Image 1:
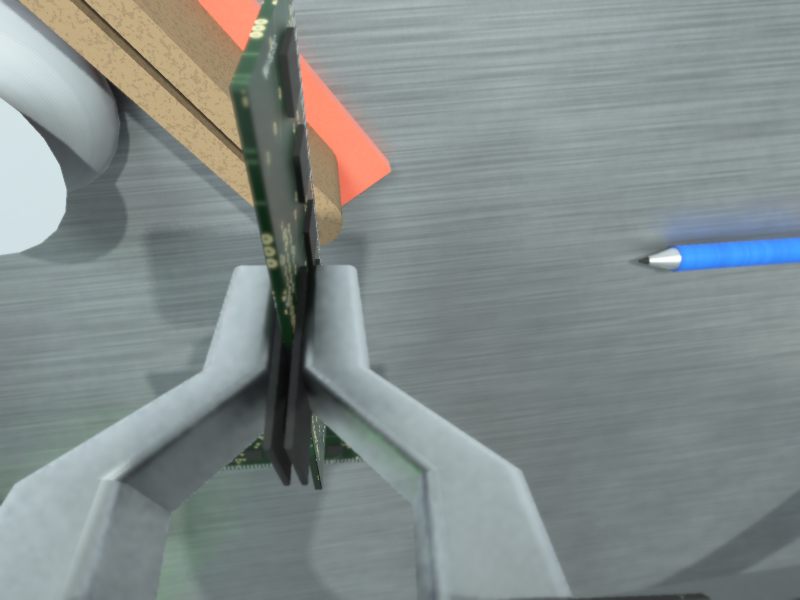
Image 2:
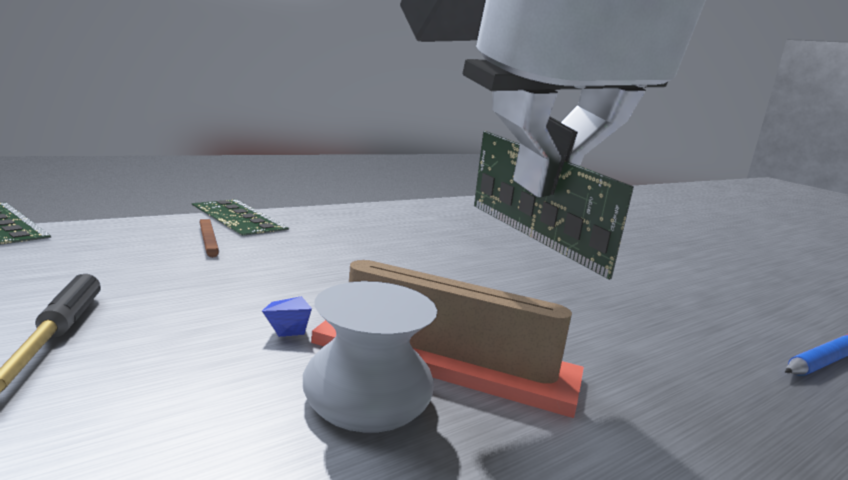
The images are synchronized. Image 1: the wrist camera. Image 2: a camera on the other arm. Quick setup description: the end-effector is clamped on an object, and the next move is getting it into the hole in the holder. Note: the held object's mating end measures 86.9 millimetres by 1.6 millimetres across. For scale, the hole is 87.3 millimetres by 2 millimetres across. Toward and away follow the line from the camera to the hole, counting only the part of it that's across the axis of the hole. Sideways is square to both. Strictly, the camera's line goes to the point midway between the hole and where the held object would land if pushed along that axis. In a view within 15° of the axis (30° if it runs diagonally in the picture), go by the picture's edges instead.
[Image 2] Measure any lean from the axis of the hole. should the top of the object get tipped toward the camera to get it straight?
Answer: no

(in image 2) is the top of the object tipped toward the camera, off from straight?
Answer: yes

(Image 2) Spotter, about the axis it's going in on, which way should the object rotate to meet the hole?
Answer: Counterclockwise

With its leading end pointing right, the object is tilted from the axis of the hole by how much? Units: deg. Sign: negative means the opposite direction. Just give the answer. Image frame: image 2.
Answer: +1

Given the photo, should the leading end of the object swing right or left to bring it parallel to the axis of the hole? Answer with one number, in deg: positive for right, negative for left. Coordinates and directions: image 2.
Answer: -1

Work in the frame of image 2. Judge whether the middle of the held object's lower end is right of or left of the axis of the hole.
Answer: right

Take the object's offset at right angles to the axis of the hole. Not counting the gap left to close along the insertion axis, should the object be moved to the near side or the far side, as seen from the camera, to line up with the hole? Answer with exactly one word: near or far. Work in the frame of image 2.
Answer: near

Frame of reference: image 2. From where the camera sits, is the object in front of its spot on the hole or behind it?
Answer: behind
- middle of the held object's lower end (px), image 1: (312, 213)
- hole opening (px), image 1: (173, 90)
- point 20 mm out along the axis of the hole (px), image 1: (152, 132)
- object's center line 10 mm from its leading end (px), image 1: (308, 245)
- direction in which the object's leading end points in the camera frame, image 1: [-0.04, -0.73, 0.68]
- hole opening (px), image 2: (457, 286)
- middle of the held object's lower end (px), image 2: (534, 238)
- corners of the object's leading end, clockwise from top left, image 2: (476, 207), (478, 207), (607, 277), (604, 278)
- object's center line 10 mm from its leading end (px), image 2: (537, 217)
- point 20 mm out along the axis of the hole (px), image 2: (463, 245)
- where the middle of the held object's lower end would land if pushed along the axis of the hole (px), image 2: (524, 291)
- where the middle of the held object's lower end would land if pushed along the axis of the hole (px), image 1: (311, 152)

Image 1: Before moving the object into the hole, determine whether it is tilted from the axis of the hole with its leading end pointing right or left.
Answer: right
